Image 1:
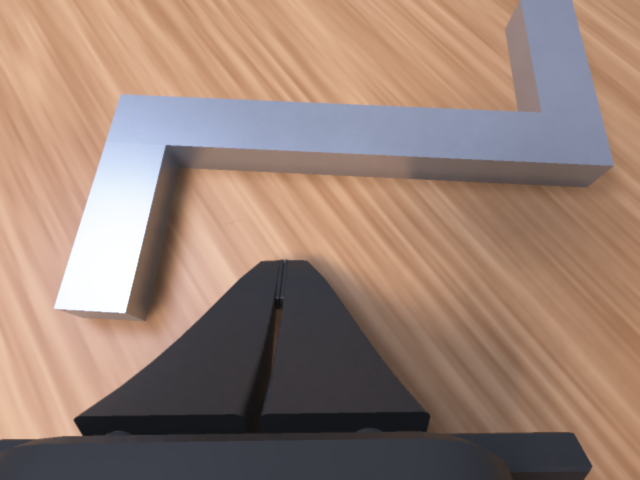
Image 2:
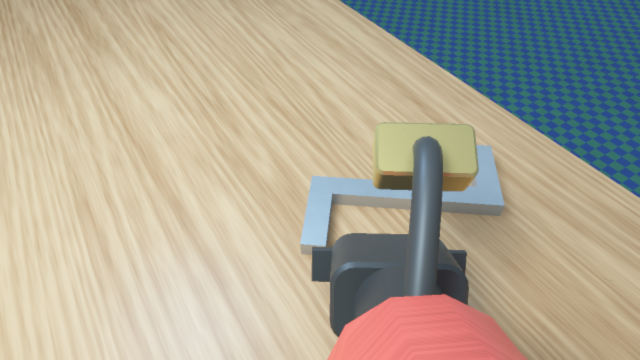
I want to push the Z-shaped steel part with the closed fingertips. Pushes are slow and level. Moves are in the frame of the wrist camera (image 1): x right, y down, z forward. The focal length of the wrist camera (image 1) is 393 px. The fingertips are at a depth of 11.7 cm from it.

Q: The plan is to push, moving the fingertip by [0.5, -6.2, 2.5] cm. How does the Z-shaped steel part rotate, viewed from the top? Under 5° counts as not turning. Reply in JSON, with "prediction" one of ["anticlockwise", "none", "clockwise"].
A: {"prediction": "clockwise"}

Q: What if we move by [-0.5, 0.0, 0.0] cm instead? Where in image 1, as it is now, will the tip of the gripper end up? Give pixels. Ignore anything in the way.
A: [268, 264]

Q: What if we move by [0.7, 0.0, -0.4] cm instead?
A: [308, 265]

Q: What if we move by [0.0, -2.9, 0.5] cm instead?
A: [286, 170]

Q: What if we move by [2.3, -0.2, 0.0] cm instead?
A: [362, 256]
